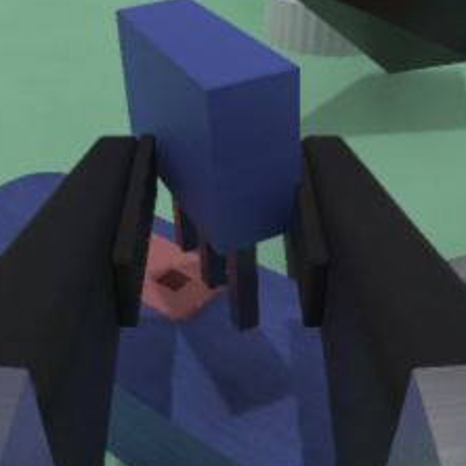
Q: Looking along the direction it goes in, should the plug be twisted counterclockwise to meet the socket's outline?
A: Yes.
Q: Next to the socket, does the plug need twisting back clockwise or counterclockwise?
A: counterclockwise
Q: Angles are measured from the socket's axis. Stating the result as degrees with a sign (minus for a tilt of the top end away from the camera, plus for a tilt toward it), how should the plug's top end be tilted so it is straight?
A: -2°
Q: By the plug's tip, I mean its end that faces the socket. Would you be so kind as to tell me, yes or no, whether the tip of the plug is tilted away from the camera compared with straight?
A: Yes
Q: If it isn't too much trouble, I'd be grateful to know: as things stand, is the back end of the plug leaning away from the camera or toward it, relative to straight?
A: Toward
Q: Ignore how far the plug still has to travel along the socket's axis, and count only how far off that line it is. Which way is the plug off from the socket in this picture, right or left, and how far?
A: Right, 16.1 mm
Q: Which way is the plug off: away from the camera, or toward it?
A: toward
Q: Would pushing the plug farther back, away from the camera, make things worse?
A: No
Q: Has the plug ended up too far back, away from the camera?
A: No
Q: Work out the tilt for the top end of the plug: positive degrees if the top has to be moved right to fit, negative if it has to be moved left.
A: +5°
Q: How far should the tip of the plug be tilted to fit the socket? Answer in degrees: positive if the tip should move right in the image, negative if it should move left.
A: -5°
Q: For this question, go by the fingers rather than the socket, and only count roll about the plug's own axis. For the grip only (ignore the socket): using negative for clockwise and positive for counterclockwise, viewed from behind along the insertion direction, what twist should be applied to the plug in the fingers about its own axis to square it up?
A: -25°
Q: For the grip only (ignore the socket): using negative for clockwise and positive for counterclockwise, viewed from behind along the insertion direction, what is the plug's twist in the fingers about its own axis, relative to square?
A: 25°
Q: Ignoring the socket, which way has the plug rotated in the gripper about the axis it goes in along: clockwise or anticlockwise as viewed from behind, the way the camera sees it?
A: anticlockwise
